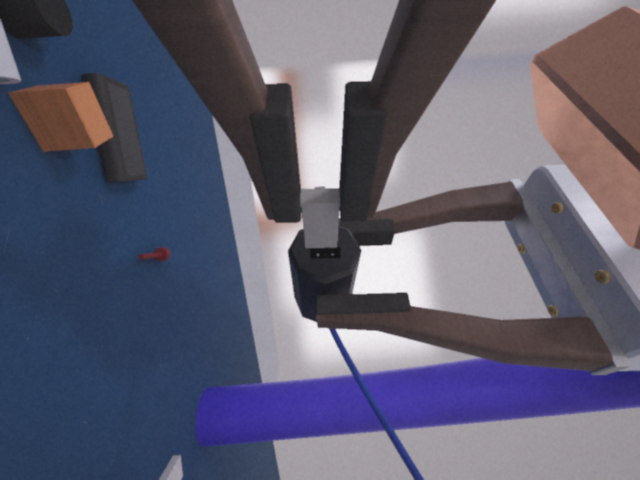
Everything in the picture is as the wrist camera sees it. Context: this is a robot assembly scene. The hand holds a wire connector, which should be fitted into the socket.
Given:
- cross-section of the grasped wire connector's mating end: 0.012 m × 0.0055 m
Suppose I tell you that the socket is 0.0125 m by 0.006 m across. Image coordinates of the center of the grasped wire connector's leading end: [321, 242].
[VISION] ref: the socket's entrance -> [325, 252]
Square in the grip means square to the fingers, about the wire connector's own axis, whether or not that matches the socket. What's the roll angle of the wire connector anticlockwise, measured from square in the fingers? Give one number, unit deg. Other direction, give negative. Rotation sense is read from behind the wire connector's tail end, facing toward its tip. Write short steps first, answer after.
Across its tip, its midline runs from [305, 242] to [336, 241]
Square in the fingers, that would run from [305, 242] to [336, 241]
So it's rolled about 0°
So: 0
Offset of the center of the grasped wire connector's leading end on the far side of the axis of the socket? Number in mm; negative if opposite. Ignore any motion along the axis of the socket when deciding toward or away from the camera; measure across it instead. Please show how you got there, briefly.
Tip at [321, 242], socket at [325, 252]
Gap along the axis ≈ 9.0 mm
Pushed straight in, it lands at [320, 254]
Its miss has a component of 2.6 px nearer to the camera
Scale that way ≈ 2.04 px/mm
Offset = 2.6 / 2.04 = 1.3 mm
So: -1.3
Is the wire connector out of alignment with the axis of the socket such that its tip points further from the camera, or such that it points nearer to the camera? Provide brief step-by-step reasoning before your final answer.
If it were straight, the wire connector would be seen about 36° from end-on
It's seen about 32° from end-on
Its tail end leans 36 - 32 = 4° nearer to the camera, so its tip points further from the camera
So: Further
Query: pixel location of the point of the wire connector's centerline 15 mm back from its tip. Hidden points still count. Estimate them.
[320, 218]
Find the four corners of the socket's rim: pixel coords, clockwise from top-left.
[310, 246], [340, 246], [340, 258], [310, 258]
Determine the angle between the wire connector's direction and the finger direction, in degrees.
0
